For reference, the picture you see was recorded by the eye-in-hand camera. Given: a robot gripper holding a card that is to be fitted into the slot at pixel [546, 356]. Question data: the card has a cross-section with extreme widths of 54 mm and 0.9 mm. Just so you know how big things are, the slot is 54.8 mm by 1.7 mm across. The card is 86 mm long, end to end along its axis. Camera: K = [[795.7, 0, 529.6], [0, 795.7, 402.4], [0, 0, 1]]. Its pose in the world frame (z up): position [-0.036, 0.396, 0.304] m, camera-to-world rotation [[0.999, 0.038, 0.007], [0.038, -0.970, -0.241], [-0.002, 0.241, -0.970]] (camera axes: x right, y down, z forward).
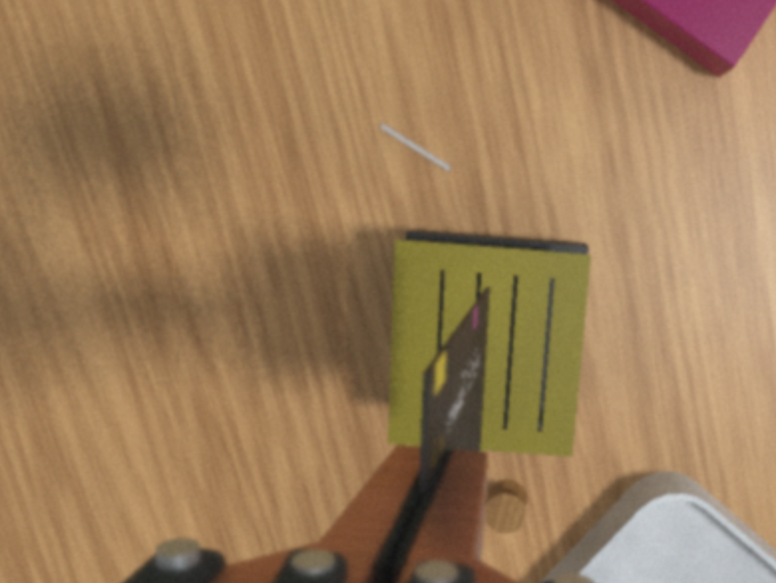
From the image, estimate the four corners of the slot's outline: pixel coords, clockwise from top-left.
[549, 279], [554, 280], [542, 430], [537, 430]
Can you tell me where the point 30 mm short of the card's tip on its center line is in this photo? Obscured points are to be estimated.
[467, 431]
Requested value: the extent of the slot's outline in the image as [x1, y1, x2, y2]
[537, 279, 554, 430]
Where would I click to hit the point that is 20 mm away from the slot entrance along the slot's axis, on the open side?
[547, 368]
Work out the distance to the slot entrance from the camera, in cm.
27.8 cm
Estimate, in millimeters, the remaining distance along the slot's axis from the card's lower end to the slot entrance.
Unclear from nearly end-on: about 72 to 101 mm. A side view would help.
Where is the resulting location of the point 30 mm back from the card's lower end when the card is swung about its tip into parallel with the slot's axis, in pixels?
[473, 425]
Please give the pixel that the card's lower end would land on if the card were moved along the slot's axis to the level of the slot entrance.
[495, 341]
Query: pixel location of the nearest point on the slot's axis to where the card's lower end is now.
[551, 414]
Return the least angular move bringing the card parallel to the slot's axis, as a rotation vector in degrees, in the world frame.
[-2, 3, 0]
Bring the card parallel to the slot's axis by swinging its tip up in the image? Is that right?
no
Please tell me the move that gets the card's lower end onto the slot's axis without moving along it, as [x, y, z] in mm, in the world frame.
[17.6, -4.9, 0.0]
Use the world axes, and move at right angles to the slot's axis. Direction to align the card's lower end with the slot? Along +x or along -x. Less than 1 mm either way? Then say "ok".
+x
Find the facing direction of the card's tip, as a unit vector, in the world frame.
[0.05, 0.04, -1.00]
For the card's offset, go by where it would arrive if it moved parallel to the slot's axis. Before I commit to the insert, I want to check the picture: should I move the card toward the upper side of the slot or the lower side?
Move it toward the lower side in the picture.
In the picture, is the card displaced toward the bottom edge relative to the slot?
No
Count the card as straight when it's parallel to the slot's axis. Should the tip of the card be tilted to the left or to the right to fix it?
The tip should be tilted to the left.
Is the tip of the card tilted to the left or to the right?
The tip is tilted to the right.
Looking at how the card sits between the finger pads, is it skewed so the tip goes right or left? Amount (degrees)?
0°
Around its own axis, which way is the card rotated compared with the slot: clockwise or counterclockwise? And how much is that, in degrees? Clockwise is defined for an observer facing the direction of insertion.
0°
